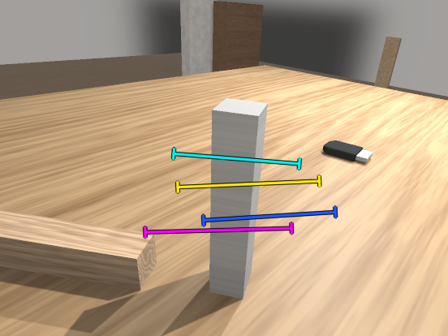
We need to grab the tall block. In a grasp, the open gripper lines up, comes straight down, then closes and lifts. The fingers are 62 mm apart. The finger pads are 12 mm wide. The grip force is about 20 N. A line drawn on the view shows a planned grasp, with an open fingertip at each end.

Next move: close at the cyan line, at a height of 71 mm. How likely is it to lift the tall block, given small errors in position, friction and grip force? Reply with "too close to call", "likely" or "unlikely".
likely
